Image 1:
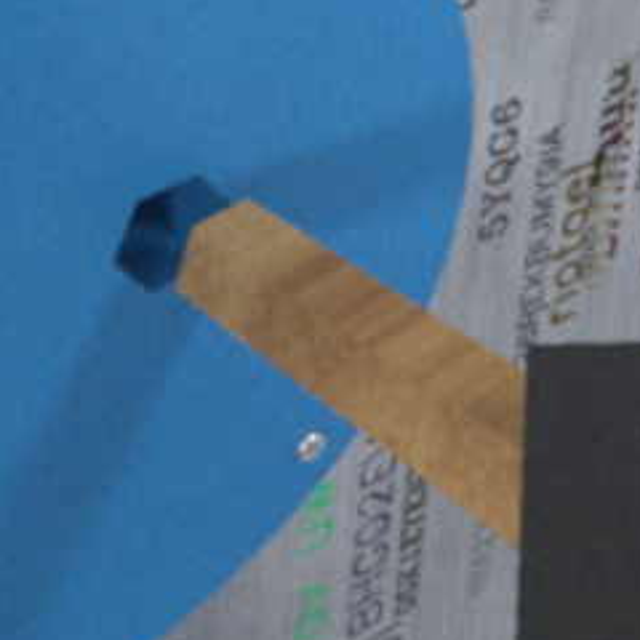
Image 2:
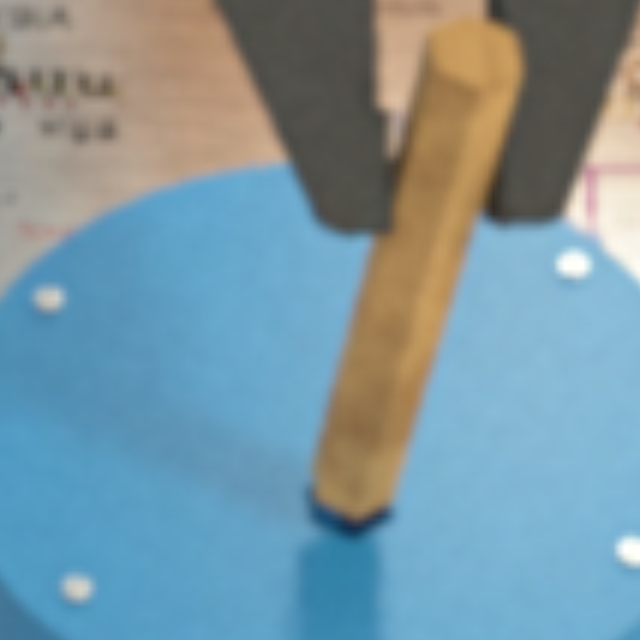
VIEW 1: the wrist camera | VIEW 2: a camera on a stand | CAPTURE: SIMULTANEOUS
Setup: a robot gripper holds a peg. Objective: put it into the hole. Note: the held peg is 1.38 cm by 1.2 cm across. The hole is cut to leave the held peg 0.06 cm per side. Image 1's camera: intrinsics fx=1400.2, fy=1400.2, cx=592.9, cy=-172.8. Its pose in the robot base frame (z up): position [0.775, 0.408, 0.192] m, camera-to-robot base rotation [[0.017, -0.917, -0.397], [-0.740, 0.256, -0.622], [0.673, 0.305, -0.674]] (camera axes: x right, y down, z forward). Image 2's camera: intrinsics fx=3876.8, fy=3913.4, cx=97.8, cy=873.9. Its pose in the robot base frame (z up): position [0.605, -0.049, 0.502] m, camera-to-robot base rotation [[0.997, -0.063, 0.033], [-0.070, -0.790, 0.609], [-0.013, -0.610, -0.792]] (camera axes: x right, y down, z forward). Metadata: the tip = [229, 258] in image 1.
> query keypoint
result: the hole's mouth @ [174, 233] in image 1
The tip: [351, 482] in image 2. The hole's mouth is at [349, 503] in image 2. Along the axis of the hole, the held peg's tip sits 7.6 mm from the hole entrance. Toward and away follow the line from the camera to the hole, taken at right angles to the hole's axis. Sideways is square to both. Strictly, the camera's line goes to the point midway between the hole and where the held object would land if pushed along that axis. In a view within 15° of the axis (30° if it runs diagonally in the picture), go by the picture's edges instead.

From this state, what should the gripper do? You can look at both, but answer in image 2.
Tilt the peg's tail end 9° to the left and 2° away from the viewer, pivoting on its tip. Shift the peg 2.8 mm away from the viewer. Then guide it straight in.
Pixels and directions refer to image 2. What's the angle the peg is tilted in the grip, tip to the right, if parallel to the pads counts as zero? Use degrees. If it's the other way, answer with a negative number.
-8
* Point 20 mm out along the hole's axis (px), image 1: [263, 327]
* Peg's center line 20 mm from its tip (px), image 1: [332, 329]
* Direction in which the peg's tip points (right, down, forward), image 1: [-0.71, -0.16, 0.69]
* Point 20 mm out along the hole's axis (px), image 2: [354, 411]
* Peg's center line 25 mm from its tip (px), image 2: [383, 371]
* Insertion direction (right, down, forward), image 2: [0.01, 0.61, 0.79]
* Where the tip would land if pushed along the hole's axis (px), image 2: [349, 517]
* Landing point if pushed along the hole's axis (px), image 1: [196, 224]
